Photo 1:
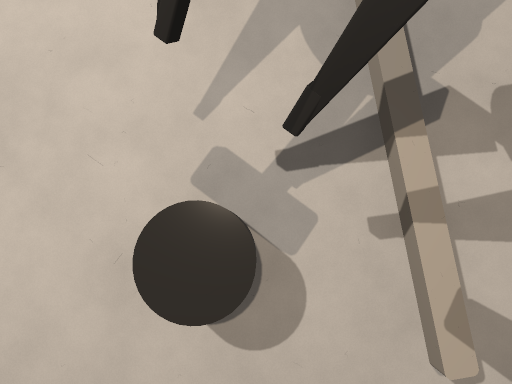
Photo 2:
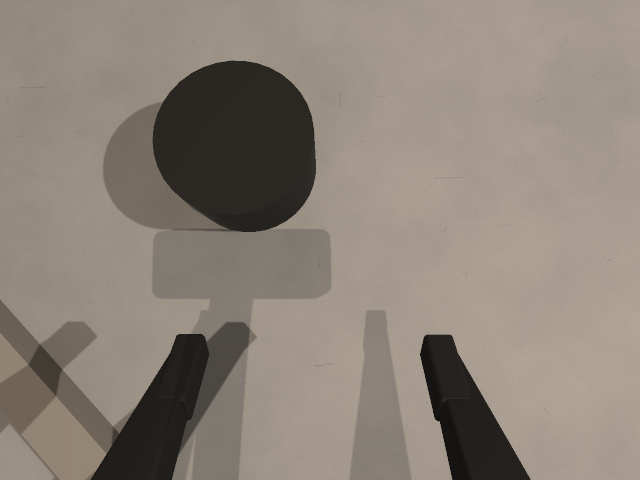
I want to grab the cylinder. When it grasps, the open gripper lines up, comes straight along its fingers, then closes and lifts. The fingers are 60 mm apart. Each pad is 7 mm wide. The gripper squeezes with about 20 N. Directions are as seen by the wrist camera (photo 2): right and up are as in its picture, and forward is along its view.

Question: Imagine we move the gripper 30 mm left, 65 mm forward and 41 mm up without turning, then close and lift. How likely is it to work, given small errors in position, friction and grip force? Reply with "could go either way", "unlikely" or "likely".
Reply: unlikely

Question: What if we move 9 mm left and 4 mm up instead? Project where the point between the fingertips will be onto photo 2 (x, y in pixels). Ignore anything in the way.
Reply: [281, 330]

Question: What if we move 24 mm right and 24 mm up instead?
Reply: [399, 258]

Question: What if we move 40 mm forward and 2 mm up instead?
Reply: [315, 313]

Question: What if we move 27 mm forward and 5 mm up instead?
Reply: [315, 310]

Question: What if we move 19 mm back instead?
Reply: [313, 365]

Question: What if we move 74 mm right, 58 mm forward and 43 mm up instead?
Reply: [492, 207]

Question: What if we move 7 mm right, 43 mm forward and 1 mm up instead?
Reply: [334, 314]
